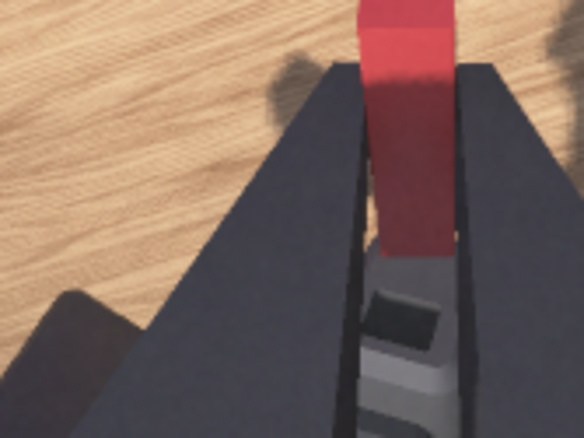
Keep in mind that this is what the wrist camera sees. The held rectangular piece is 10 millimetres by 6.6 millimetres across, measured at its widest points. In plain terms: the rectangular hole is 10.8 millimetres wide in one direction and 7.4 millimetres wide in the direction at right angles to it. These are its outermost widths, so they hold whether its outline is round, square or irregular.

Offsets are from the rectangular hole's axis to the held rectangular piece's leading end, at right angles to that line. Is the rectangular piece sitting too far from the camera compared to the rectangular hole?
No
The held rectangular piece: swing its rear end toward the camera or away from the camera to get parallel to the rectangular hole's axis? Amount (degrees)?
Away, 9 degrees
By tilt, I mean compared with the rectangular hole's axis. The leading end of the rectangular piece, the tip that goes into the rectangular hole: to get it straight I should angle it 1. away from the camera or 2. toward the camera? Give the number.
2
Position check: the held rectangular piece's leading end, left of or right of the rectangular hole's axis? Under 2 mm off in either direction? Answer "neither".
Right
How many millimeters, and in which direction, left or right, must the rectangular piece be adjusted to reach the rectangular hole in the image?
3.1 mm, left
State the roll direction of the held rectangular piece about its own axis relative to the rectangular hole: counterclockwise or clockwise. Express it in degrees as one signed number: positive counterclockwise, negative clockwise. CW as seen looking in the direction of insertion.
16
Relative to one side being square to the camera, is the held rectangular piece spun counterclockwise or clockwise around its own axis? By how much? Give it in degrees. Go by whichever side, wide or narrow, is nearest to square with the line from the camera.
Clockwise, 3 degrees
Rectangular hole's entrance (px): (401, 319)
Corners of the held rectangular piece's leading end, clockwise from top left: (381, 208), (453, 208), (455, 256), (379, 257)
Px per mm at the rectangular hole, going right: 6.7
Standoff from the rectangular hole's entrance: 23.3 mm
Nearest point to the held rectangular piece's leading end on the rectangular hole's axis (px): (393, 214)
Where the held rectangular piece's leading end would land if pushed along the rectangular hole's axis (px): (423, 336)
